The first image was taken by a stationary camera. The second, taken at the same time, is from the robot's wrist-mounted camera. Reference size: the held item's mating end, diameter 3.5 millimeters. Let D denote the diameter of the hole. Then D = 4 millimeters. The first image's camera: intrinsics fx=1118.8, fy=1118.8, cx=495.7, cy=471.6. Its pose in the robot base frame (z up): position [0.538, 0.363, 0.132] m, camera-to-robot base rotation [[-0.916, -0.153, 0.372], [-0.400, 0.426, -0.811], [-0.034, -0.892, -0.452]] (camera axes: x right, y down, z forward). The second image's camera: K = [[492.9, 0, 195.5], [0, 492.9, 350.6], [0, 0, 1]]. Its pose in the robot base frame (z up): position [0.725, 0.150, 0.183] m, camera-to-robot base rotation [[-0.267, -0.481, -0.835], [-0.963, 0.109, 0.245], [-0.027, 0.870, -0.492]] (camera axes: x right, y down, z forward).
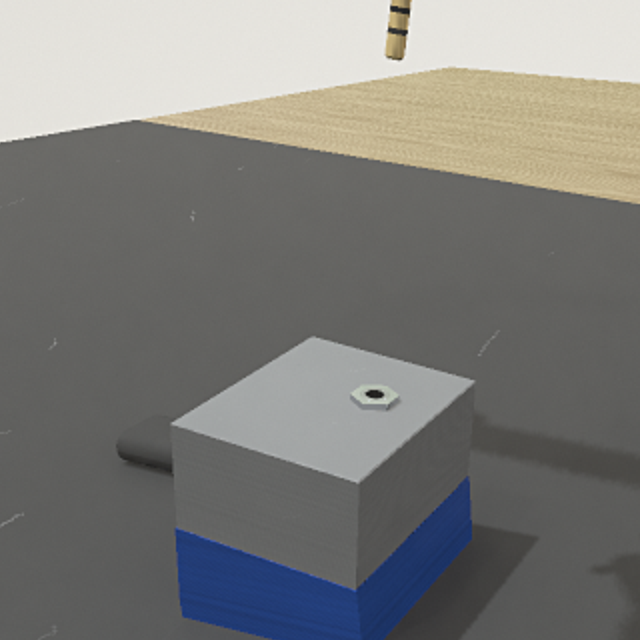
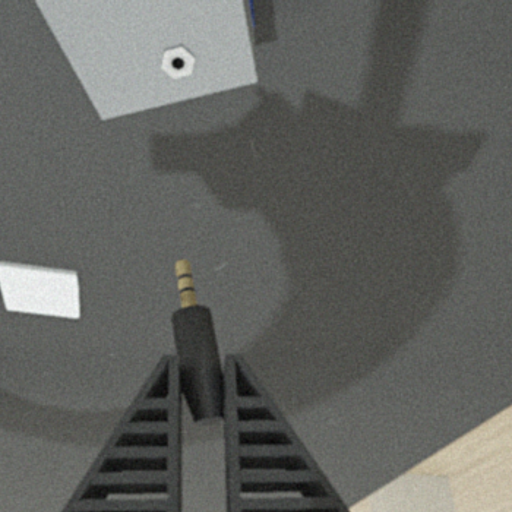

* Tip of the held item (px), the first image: [394, 59]
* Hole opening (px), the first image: [374, 394]
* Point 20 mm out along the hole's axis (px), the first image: [378, 302]
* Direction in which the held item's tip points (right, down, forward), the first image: [-0.17, 0.91, 0.38]
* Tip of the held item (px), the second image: [182, 262]
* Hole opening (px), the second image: [177, 63]
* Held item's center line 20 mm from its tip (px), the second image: [195, 339]
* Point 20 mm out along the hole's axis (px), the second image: [177, 116]
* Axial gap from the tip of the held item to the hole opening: 65.5 mm
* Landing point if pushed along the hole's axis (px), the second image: [182, 64]
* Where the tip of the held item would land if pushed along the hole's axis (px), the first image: [379, 393]
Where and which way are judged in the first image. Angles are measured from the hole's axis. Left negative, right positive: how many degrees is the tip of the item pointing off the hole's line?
-5°
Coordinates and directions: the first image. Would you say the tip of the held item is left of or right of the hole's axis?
Right
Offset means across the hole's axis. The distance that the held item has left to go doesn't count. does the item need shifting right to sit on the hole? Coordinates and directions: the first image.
no
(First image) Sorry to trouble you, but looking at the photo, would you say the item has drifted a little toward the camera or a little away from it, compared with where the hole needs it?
away
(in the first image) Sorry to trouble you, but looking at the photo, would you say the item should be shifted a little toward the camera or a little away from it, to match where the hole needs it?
toward
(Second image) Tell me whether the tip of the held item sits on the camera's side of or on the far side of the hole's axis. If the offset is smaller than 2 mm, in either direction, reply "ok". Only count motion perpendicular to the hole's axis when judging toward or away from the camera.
ok
